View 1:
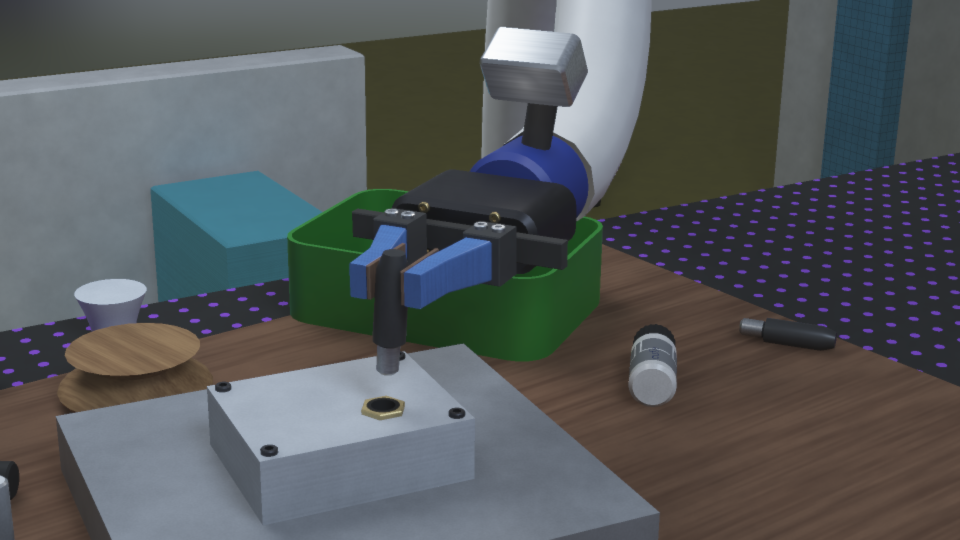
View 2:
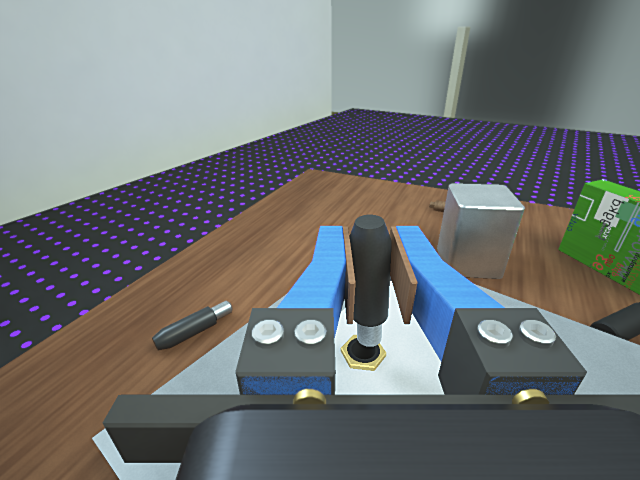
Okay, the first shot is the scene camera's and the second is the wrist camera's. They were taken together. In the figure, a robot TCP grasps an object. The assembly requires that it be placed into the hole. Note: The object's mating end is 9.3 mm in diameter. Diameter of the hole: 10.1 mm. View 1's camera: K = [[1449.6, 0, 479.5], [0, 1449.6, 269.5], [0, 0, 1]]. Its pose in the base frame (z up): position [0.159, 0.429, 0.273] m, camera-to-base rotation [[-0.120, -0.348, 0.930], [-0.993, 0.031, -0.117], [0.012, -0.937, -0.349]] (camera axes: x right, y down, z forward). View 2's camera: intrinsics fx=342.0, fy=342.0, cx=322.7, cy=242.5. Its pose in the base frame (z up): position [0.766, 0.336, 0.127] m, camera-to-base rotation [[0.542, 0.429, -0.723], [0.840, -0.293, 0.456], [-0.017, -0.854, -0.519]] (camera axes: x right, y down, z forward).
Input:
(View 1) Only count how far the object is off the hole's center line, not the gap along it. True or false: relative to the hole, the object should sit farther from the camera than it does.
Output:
False
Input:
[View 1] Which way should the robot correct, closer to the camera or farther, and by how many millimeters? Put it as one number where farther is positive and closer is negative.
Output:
-5.5 mm
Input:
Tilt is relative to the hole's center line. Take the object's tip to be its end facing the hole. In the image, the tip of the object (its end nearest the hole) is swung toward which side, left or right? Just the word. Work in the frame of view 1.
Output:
left
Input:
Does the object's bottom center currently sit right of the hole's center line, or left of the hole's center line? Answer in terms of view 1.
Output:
Right
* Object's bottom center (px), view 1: (387, 372)
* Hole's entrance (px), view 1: (383, 405)
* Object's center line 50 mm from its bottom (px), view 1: (393, 256)
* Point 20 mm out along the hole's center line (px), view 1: (382, 359)
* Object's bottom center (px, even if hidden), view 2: (369, 339)
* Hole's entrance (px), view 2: (363, 349)
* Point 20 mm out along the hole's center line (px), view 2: (365, 313)
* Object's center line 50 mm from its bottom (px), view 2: (369, 226)
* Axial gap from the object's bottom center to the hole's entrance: 12.0 mm
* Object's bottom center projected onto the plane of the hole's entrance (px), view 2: (367, 360)
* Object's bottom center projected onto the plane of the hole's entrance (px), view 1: (387, 399)
